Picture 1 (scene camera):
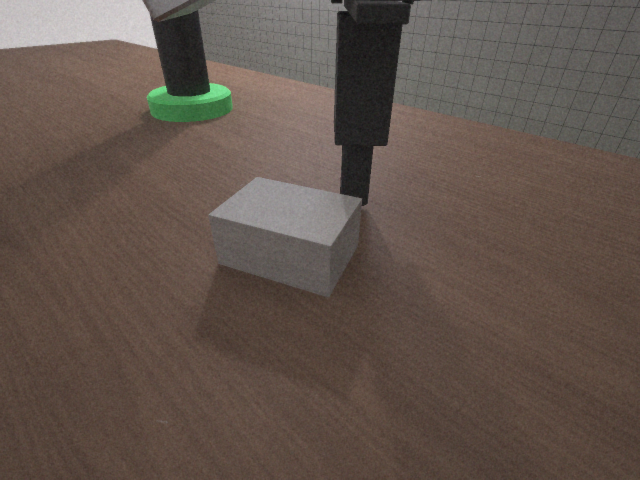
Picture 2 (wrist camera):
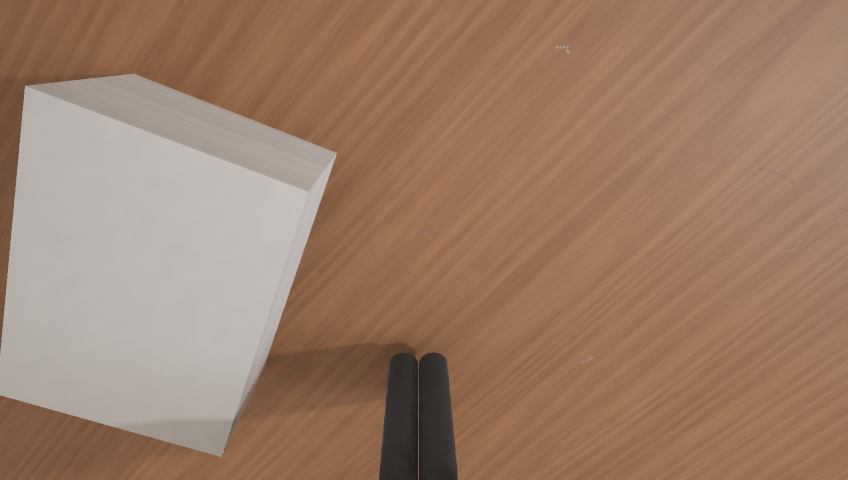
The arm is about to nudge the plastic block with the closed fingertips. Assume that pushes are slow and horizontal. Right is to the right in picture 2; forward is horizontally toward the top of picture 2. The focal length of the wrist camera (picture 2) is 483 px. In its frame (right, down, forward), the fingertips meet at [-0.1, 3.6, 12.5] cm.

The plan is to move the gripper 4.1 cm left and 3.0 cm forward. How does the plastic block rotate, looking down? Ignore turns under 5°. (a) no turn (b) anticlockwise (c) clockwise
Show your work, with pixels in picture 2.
The push goes from [418, 377] to [244, 275].
In picture 2, it goes mostly left.
The center of mass is at [177, 265]. Projected to the push's height, it's at [198, 247].
The push's line passes through the center of mass.
Pushing left, through the center of mass, slides it with almost no turn.
Answer: a
